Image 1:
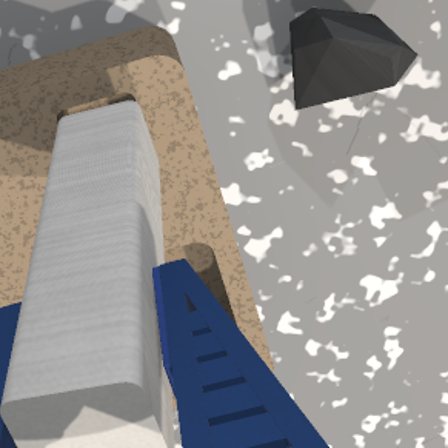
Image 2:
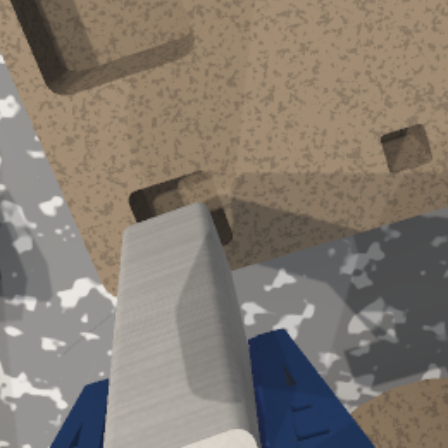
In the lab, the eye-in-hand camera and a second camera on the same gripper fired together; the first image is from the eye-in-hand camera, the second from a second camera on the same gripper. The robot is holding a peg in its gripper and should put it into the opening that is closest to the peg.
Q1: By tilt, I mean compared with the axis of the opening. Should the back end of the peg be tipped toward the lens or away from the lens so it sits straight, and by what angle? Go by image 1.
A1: Toward the lens, 6°
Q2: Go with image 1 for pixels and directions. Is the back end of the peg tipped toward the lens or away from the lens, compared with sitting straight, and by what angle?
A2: Away from the lens, 6°
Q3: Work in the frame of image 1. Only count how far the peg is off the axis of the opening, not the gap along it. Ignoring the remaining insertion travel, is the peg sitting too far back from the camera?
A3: No.
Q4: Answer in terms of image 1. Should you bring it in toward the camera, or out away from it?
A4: Out away from it
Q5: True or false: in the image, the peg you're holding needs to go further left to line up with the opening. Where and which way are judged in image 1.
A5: True
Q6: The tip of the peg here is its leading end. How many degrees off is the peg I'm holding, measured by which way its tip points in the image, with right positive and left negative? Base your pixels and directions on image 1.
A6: 4°
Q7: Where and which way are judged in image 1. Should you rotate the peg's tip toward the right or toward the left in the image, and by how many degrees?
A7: Toward the left, 4°
